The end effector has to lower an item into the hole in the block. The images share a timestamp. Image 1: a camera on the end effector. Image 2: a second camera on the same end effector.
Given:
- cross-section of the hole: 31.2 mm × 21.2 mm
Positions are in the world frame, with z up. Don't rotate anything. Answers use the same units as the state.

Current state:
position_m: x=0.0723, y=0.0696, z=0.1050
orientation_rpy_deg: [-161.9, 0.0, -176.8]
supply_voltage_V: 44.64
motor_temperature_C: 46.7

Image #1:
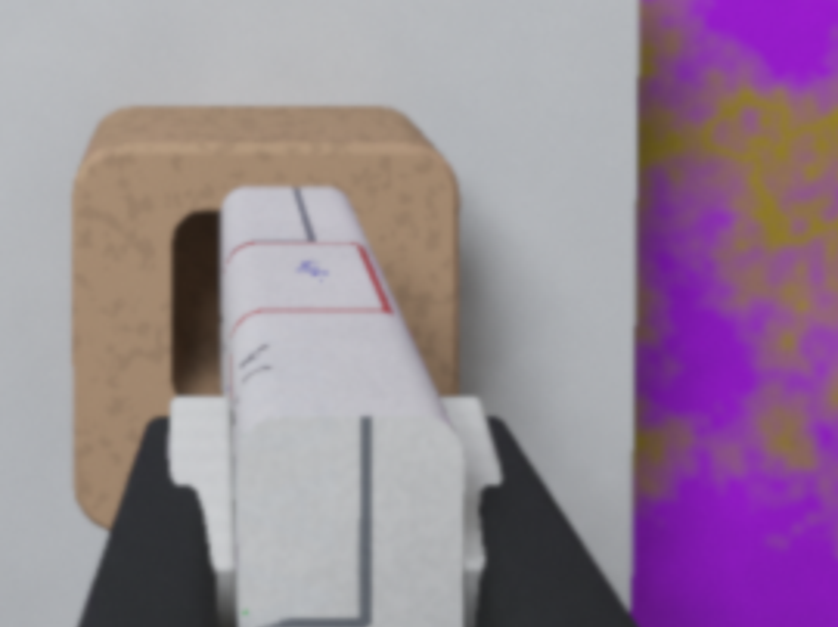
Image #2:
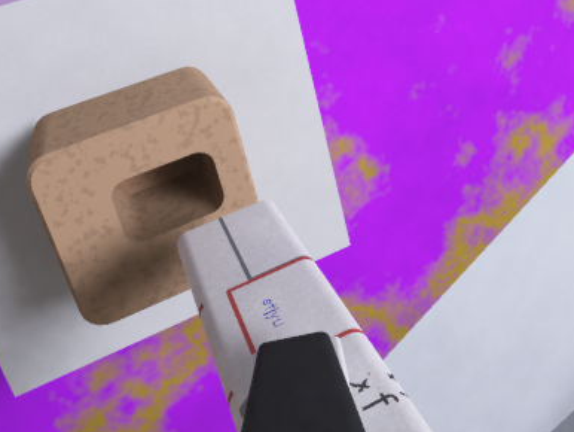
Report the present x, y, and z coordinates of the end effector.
x=0.0723, y=0.0696, z=0.1050

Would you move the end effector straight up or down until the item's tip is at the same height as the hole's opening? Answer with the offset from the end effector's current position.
x=0.0000, y=0.0000, z=-0.0246

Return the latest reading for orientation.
[-161.9, 0.0, -176.8]
